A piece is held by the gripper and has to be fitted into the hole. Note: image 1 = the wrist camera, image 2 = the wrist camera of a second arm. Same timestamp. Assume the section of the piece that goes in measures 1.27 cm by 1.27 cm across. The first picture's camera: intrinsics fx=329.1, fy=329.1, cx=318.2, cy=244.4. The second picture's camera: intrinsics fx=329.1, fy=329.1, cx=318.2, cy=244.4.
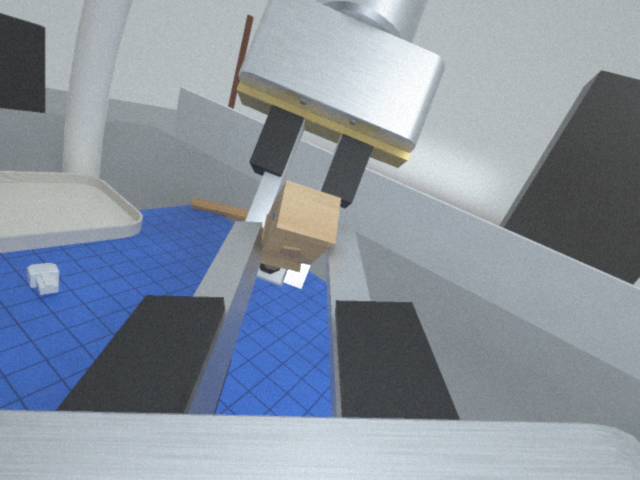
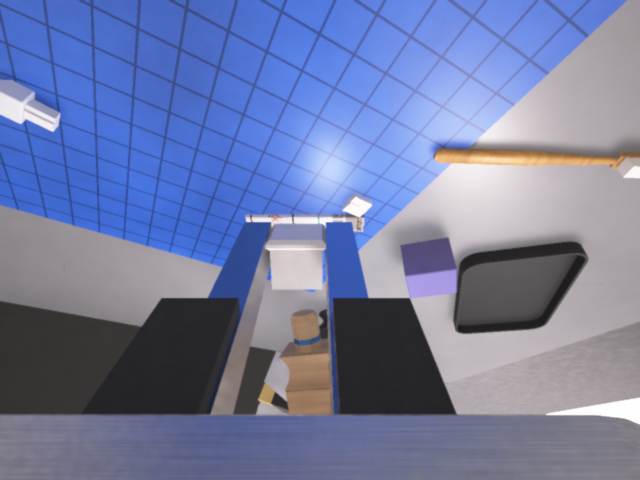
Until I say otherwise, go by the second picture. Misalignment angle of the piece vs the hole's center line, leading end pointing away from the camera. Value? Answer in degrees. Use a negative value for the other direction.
19

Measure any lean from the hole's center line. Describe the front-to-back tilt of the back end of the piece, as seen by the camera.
Leaning toward the camera
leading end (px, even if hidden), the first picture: (271, 259)
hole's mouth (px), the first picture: (270, 261)
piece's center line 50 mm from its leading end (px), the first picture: (298, 227)
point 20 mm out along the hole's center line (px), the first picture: (268, 258)
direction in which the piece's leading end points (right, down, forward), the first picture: [-0.36, 0.33, 0.87]
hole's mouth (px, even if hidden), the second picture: (298, 277)
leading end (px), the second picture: (303, 312)
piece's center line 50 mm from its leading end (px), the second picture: (319, 407)
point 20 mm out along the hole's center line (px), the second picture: (299, 313)
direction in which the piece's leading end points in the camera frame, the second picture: [-0.16, -0.98, -0.06]
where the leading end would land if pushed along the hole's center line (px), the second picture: (302, 278)
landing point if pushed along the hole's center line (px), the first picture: (272, 261)

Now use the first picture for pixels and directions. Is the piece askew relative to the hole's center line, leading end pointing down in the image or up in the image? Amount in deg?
down, 13°

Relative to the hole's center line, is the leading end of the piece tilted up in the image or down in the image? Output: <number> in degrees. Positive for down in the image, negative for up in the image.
13

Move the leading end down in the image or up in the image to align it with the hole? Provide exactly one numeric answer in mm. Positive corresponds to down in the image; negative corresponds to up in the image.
0
